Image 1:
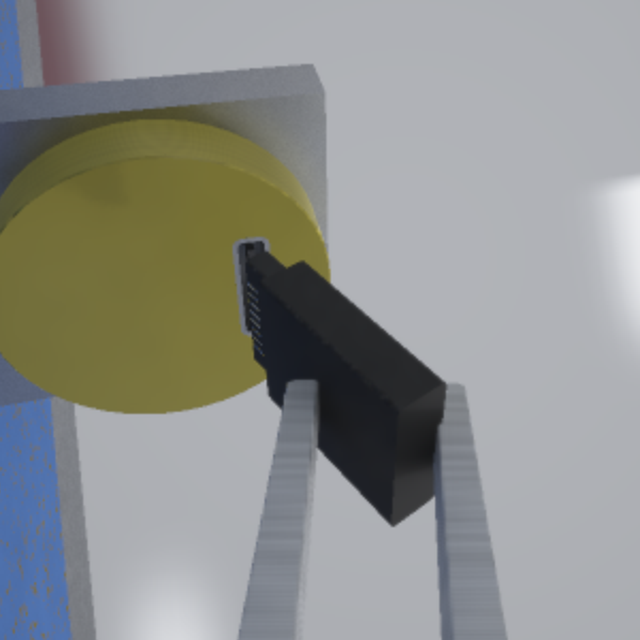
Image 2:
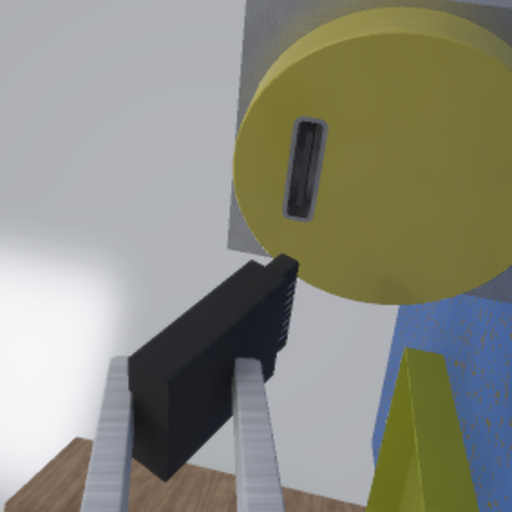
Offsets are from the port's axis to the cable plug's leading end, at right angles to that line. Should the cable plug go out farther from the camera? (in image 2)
No
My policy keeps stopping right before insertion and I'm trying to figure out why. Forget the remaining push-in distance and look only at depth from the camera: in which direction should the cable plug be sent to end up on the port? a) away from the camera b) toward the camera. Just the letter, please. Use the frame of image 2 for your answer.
b
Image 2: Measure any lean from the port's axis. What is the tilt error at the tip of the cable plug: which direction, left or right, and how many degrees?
Right, 25°
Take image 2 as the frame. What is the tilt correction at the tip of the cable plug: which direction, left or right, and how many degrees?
Left, 25°
